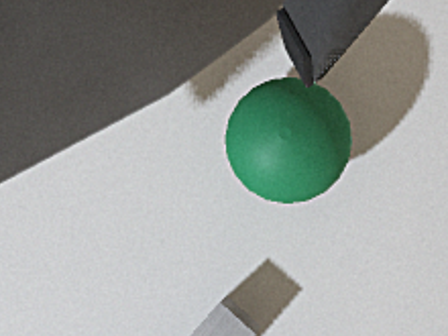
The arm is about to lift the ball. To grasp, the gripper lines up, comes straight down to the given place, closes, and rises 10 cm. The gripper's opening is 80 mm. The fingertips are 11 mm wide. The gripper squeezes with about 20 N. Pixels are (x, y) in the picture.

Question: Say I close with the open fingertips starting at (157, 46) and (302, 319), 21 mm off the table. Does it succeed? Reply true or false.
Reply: false
